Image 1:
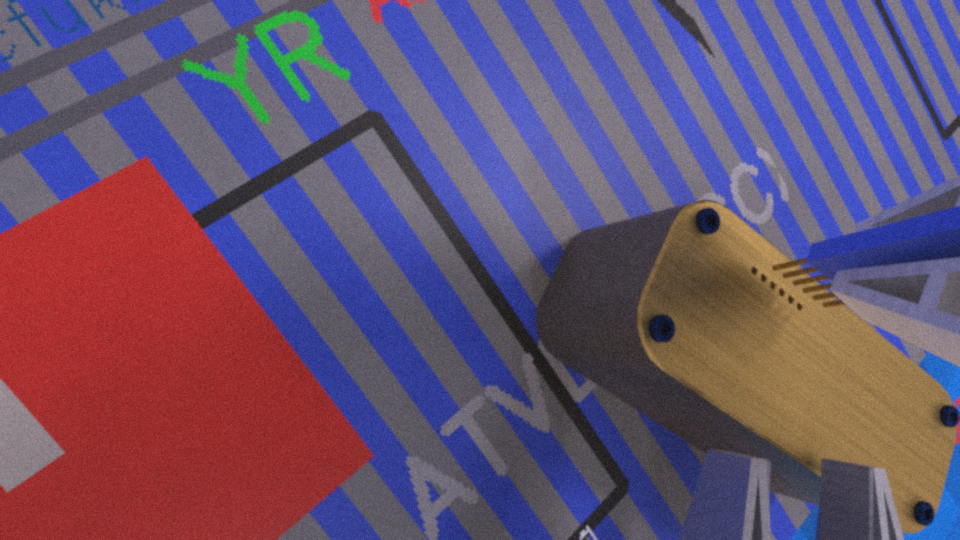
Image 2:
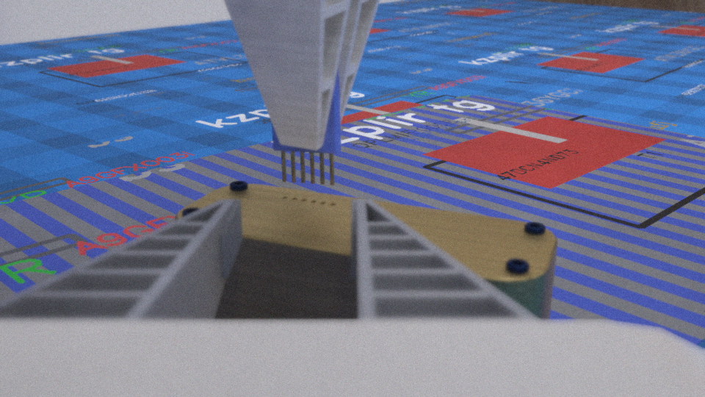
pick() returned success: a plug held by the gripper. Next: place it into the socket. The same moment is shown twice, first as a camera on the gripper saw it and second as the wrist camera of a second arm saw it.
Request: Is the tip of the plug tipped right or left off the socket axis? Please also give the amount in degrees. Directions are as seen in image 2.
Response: right, 1 degree
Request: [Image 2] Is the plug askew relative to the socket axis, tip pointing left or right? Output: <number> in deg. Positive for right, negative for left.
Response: 1
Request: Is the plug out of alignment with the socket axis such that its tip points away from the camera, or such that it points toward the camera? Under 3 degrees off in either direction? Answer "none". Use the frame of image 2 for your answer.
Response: toward
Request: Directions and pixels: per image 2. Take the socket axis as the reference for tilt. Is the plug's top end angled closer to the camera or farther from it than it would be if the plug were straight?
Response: It's angled farther from the camera.
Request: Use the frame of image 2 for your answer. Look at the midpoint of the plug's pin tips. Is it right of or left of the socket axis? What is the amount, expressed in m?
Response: 0.000 m
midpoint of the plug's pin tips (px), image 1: (799, 286)
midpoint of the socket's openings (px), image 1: (777, 288)
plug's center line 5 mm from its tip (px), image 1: (825, 281)
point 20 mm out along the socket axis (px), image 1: (891, 281)
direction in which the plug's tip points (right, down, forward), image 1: [-0.37, 0.18, 0.91]
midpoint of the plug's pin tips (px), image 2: (308, 183)
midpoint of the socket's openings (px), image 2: (308, 200)
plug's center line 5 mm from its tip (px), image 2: (307, 162)
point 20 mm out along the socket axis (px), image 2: (307, 120)
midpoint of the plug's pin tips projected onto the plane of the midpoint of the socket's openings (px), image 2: (308, 200)
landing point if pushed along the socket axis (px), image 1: (777, 288)
